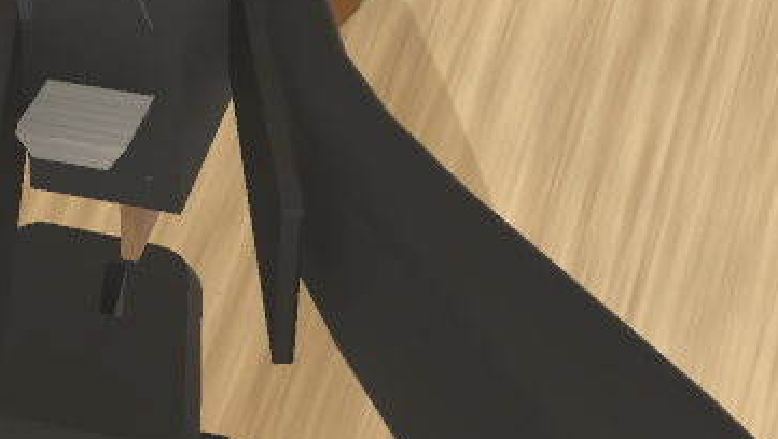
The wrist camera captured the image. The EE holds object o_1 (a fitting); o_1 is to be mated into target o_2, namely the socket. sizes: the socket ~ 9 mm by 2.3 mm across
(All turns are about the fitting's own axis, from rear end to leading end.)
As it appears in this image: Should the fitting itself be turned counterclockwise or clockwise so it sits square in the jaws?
counterclockwise

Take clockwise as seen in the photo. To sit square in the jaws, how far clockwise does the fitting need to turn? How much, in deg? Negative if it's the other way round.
-18

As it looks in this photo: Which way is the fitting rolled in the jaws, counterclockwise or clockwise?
clockwise
